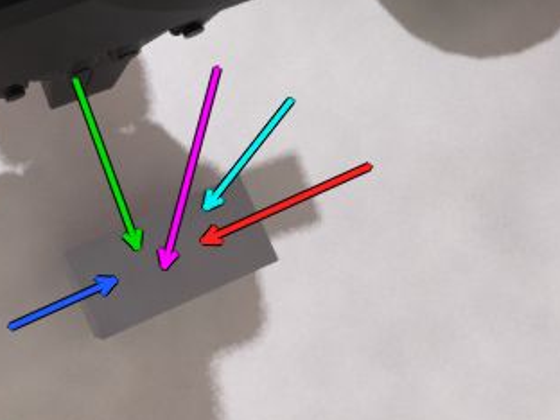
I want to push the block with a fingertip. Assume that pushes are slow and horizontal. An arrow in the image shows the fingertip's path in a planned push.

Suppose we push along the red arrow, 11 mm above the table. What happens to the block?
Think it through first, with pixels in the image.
The push goes from [368, 166] to [204, 240].
In the image, it goes mostly left.
The center of mass is at [163, 259].
The push's line passes through the center of mass.
Pushing left, through the center of mass, slides it with almost no turn.
Answer: It slides along with almost no turn.
